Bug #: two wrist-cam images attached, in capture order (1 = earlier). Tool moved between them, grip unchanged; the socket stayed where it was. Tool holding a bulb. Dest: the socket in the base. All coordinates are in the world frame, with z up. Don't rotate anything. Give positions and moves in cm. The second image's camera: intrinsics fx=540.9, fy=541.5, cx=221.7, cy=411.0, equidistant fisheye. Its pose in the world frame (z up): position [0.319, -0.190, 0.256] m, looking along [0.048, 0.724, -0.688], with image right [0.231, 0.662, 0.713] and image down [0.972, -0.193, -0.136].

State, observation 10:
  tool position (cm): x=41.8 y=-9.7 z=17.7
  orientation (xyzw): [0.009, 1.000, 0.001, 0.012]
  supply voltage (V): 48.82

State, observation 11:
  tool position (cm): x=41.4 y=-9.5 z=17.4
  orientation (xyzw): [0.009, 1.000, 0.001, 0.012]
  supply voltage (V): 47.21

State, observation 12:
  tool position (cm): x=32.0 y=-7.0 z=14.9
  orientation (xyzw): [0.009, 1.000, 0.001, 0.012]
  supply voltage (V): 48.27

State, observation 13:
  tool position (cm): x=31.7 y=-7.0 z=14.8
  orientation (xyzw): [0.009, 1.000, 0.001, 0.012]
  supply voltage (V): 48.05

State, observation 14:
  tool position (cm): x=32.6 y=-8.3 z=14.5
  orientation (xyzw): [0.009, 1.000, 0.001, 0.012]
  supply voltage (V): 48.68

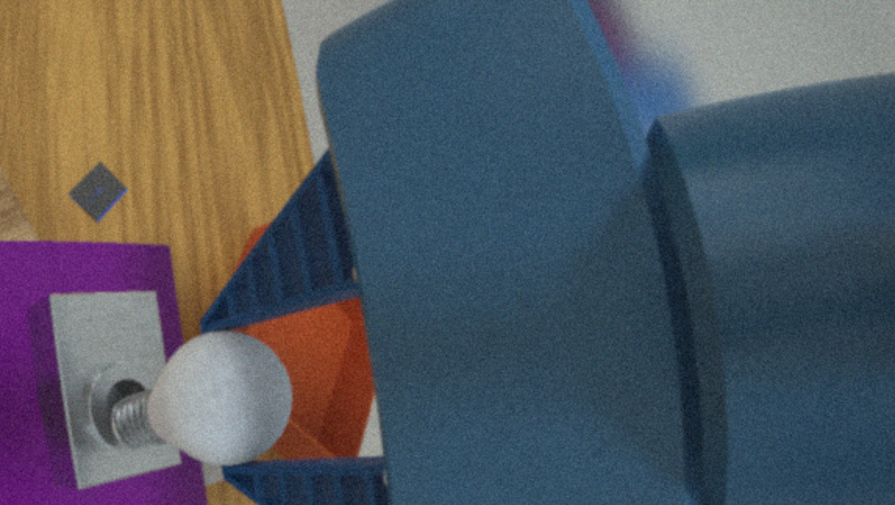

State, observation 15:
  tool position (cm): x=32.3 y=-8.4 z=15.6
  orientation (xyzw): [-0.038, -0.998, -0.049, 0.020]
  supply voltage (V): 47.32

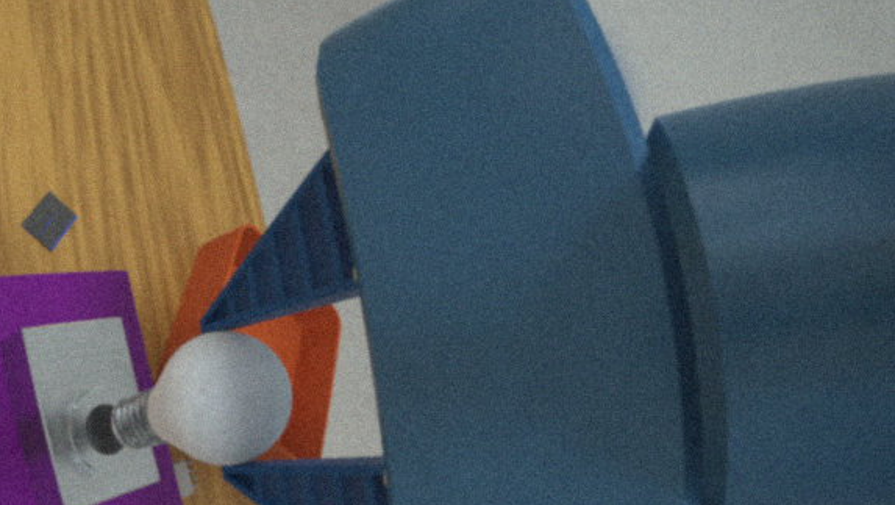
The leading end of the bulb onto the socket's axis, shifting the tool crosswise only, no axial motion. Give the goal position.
x=32.4 y=-8.0 z=15.6
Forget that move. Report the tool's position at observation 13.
x=31.7 y=-7.0 z=14.8
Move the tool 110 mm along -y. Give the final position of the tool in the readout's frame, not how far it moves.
x=32.3 y=-19.4 z=15.6
